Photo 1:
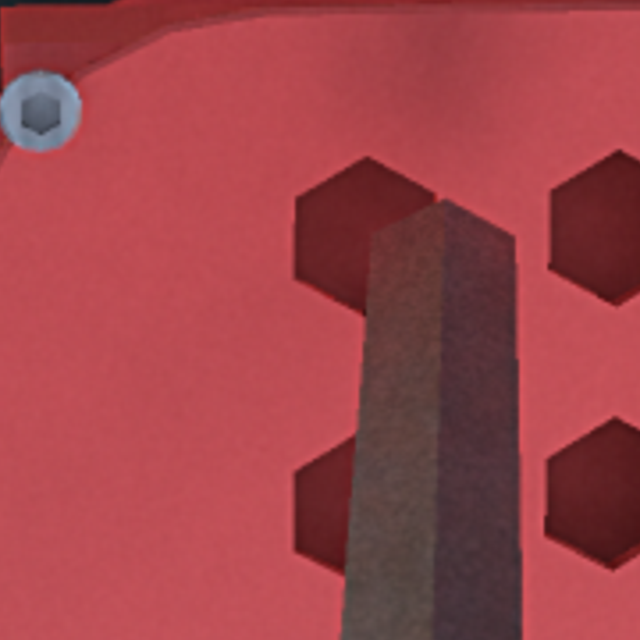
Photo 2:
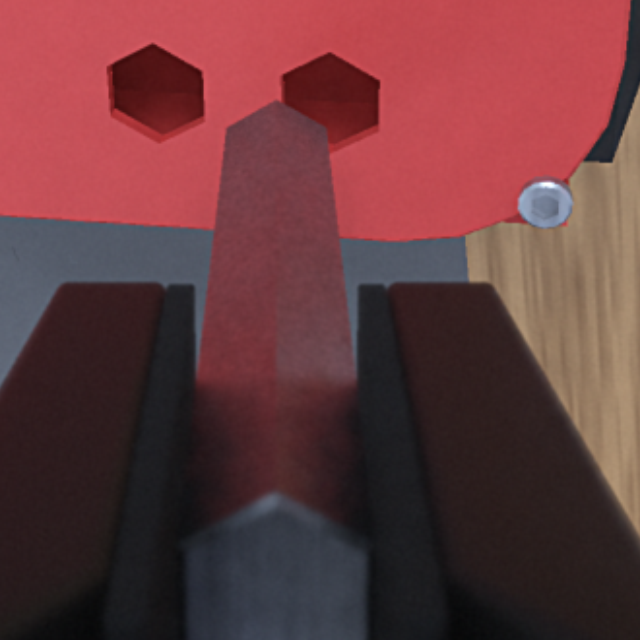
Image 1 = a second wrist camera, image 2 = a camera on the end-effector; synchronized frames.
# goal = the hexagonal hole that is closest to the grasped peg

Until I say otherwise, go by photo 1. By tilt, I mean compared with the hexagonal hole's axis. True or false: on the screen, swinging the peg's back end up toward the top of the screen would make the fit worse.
False

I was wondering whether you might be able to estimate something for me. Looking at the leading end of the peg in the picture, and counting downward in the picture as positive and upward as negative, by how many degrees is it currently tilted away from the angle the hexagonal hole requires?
-14°

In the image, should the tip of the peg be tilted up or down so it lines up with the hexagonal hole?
down

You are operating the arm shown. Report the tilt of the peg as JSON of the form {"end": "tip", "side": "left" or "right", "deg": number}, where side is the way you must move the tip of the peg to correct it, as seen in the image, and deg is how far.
{"end": "tip", "side": "left", "deg": 9}

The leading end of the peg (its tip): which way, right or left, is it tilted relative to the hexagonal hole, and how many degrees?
Right, 9°

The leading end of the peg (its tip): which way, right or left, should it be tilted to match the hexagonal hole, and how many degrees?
Left, 9°

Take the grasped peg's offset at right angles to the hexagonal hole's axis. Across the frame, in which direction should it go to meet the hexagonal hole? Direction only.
left

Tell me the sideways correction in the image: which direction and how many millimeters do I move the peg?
Left, 3.1 mm

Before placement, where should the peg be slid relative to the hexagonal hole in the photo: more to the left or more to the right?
It should be slid more to the left.
